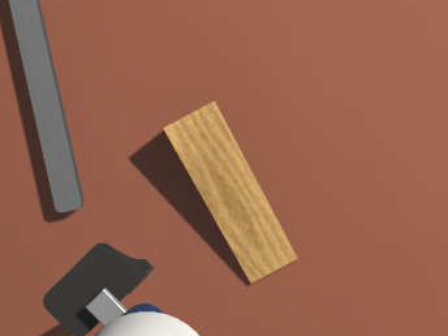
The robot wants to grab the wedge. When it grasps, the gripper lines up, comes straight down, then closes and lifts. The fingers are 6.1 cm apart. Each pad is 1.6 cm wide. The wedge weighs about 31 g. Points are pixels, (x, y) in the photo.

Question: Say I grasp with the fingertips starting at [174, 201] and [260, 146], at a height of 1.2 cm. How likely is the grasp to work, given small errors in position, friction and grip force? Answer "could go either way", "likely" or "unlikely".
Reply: likely
